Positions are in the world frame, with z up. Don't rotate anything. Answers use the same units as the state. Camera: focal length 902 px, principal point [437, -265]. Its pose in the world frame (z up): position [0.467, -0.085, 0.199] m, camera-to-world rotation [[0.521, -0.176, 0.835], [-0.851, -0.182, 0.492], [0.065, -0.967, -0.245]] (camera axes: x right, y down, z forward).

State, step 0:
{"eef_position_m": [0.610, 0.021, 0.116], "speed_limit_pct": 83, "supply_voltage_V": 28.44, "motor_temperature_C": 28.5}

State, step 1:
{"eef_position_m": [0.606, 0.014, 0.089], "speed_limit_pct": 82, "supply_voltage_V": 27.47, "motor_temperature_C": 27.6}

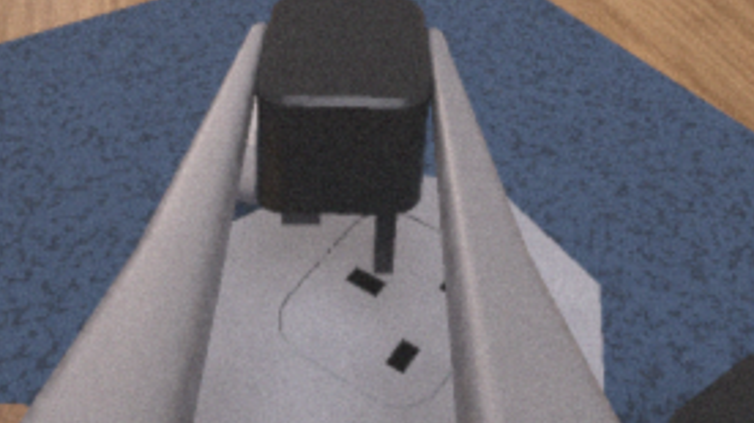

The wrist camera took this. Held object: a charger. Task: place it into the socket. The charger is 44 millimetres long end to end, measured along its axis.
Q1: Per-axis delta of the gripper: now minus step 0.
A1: [-0.004, -0.007, -0.027]

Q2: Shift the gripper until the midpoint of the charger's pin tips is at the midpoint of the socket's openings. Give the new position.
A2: [0.617, 0.005, 0.065]
